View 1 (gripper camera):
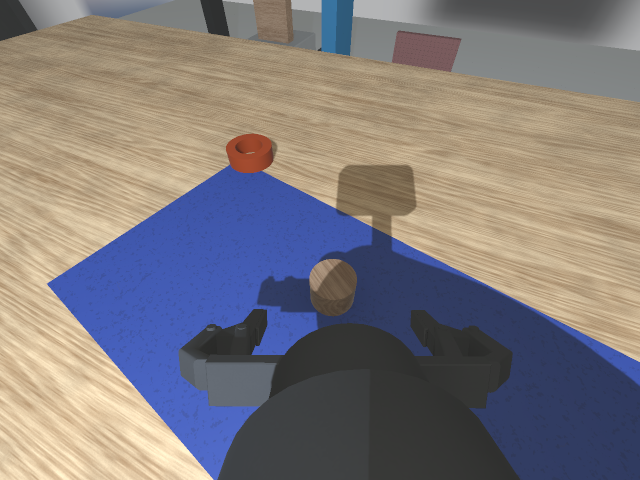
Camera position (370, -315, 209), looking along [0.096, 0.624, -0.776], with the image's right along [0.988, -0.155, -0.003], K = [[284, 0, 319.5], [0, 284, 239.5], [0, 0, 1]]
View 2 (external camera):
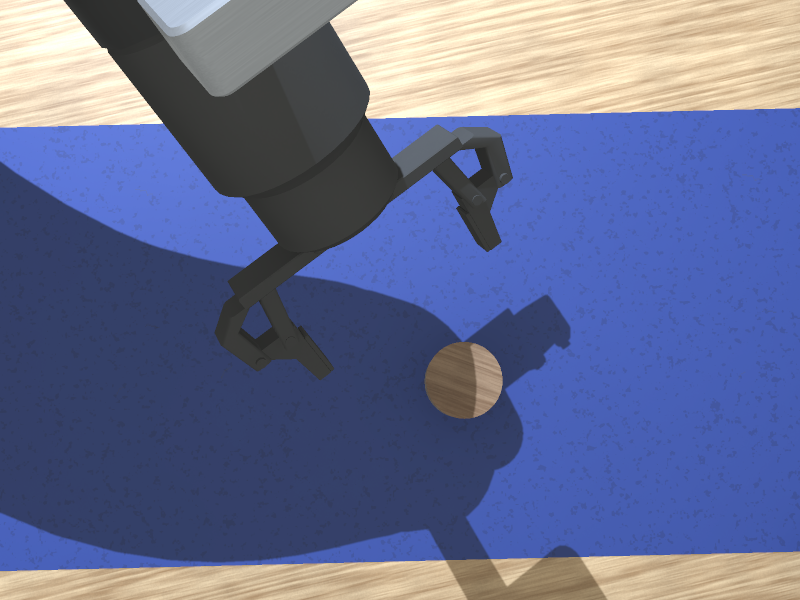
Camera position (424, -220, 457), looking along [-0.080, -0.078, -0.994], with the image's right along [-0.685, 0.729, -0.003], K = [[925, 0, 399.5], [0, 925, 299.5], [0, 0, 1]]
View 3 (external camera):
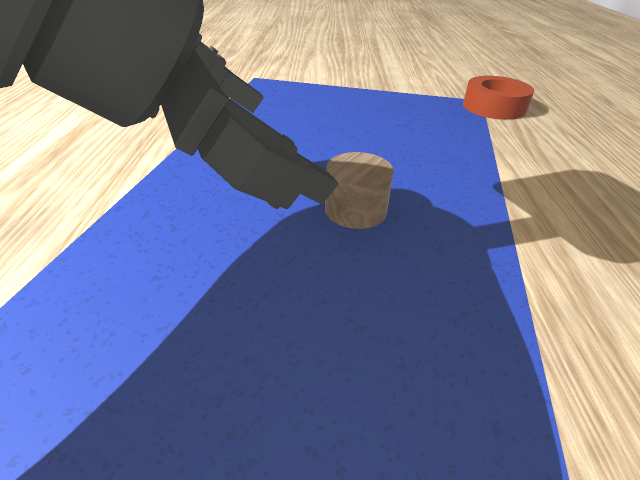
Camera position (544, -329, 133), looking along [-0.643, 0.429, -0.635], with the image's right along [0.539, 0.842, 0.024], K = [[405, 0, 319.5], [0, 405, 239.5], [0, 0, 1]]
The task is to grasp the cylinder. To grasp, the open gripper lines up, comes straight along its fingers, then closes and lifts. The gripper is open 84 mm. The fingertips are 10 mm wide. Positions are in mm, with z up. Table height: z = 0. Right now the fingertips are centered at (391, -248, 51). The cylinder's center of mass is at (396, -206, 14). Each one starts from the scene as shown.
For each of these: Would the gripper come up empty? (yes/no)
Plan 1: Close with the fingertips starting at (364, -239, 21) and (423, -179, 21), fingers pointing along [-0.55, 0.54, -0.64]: no
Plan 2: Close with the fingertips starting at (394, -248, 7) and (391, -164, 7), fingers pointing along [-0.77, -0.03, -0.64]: no
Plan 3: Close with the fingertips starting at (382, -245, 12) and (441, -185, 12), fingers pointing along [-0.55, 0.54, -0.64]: yes
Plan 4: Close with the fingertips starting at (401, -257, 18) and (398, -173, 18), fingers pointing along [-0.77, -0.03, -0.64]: no
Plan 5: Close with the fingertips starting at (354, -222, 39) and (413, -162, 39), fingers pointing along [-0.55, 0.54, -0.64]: yes
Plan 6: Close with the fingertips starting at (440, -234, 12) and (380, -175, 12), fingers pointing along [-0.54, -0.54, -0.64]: yes
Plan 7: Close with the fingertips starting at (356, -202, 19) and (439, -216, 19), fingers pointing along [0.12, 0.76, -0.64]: no
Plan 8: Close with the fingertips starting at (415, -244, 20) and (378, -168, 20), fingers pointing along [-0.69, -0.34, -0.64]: no
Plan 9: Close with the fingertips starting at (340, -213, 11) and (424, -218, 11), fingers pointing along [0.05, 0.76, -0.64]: yes
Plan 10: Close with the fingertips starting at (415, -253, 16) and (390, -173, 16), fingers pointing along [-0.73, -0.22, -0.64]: no
